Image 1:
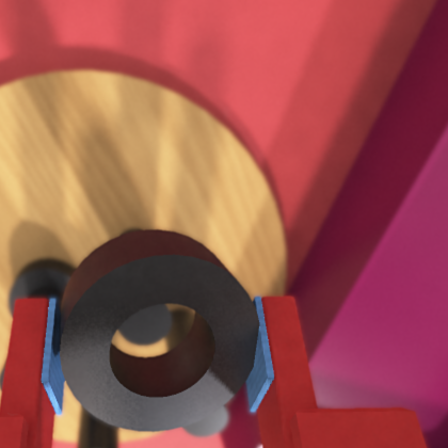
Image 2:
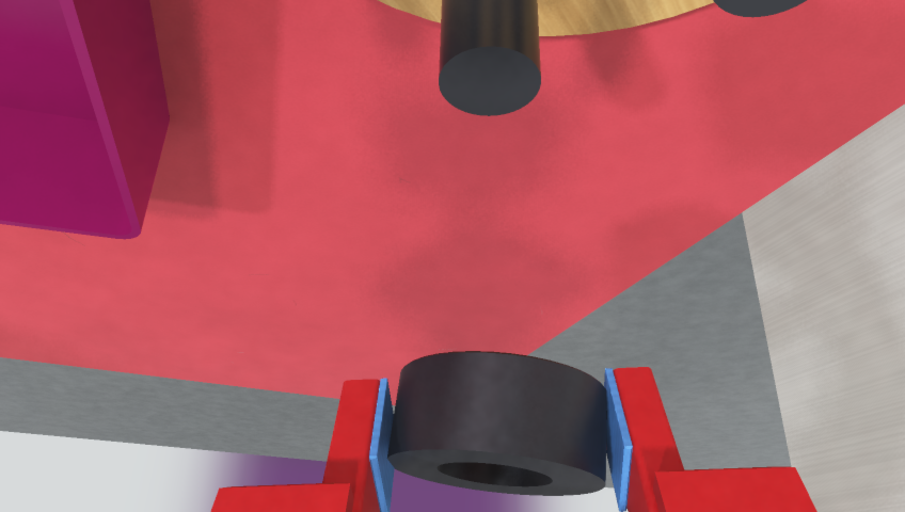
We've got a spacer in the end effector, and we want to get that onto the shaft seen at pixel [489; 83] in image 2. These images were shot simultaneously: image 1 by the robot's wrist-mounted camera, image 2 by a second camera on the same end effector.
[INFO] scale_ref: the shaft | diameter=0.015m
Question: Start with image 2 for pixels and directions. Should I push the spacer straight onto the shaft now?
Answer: No. Tilt the spacer's back end 5° right, pivoting on its leading end. Shift the spacer 2 mm left and 21 mm toward the camera. Then push it straight on.
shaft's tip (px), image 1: (144, 322)
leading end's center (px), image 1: (149, 316)
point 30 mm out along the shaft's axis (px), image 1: (152, 384)
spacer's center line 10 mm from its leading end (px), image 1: (159, 344)
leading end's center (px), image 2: (502, 386)
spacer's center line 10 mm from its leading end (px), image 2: (496, 455)
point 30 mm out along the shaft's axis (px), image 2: (490, 266)
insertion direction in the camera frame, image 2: [0.02, -0.89, 0.46]
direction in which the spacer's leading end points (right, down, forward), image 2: [0.12, -0.89, 0.45]
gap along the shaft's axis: 39 mm
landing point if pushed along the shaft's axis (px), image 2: (499, 164)
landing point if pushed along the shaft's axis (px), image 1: (138, 246)
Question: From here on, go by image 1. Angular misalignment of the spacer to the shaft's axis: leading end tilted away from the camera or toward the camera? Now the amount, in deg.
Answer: toward, 1°
